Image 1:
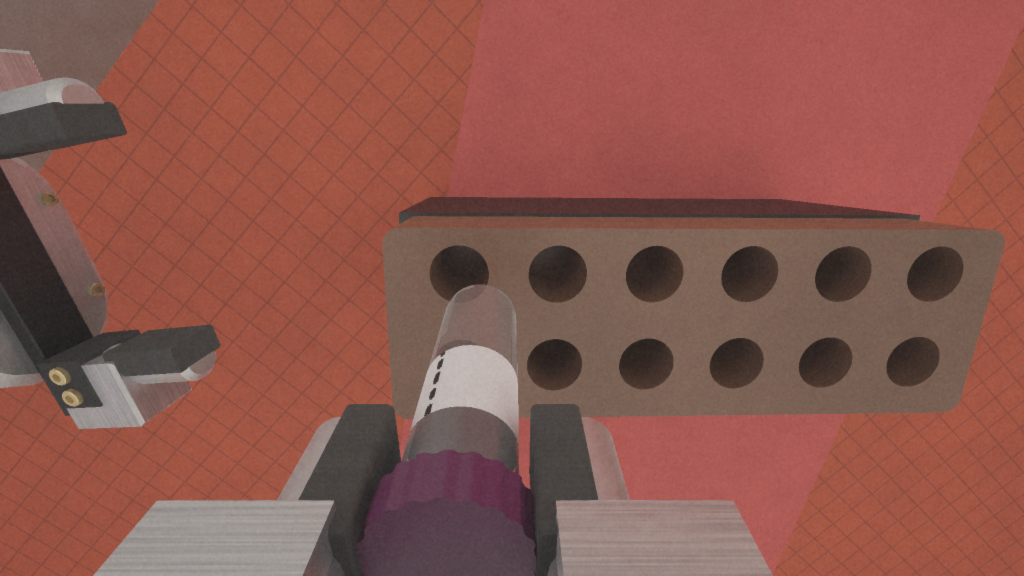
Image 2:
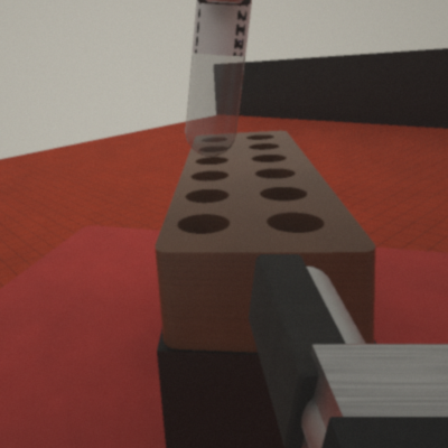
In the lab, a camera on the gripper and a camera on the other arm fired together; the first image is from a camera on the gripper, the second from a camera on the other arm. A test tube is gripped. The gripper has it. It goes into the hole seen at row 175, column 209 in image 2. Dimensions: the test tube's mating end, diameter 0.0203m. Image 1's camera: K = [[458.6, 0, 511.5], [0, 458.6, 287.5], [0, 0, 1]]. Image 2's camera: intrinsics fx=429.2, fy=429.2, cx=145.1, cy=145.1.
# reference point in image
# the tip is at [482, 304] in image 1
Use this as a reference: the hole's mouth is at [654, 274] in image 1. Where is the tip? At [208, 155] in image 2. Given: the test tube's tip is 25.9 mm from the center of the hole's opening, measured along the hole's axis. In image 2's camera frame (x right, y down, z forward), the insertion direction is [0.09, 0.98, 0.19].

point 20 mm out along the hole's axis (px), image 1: [676, 289]
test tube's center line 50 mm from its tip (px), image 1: [468, 413]
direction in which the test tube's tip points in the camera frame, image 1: [0.00, -0.41, 0.91]
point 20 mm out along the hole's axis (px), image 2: [207, 140]
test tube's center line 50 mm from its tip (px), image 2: [221, 28]
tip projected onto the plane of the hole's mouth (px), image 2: [212, 215]
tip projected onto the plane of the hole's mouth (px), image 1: [484, 283]
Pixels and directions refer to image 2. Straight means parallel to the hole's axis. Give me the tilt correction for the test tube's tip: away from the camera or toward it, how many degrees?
Toward the camera, 3°
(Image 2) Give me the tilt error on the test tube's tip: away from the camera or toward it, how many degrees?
Away from the camera, 3°
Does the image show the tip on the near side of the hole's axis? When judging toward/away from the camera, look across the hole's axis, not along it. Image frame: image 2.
yes
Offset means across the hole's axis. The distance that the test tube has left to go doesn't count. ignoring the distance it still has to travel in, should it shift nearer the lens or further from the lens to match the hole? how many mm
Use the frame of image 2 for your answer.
further from the lens, 61.5 mm
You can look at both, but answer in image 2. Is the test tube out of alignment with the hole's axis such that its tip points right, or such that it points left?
left
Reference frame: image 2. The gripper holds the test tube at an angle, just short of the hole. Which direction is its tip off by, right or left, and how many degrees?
Left, 9 degrees
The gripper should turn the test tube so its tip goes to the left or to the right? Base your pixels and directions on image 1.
So the tip goes to the left.
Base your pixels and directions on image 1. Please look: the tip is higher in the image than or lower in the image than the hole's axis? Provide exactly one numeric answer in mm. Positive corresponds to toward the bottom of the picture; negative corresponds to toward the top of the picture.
2.6
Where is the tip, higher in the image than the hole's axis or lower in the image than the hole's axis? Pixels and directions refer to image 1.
lower
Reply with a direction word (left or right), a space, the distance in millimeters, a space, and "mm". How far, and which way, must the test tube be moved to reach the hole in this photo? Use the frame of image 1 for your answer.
right 61.4 mm
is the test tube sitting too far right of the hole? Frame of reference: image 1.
no
